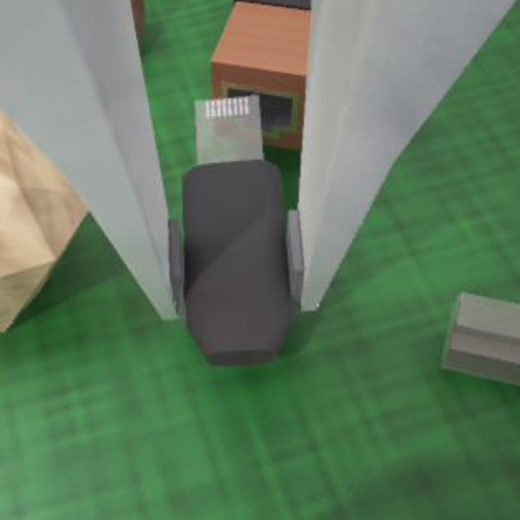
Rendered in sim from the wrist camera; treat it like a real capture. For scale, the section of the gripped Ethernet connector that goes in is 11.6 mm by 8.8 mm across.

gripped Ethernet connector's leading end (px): (227, 108)
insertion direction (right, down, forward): [0.32, -0.84, 0.44]
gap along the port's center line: 3.6 mm
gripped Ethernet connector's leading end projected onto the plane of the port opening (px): (232, 95)
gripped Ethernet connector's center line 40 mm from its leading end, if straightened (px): (157, 280)
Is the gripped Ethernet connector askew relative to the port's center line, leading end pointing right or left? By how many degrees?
left, 21°
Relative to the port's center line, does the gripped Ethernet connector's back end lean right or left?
right
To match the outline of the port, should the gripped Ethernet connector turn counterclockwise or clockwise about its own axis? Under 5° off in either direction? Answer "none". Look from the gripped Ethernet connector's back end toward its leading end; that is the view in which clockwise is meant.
none
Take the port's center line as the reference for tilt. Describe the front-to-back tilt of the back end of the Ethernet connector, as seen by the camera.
Leaning away from the camera
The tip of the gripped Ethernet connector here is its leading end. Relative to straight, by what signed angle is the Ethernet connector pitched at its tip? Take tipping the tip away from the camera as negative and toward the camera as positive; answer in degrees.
+4°
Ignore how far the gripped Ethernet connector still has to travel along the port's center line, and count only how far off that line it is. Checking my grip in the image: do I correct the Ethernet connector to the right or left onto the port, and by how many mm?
Right, 5.6 mm
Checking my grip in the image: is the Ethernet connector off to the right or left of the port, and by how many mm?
Left, 5.6 mm
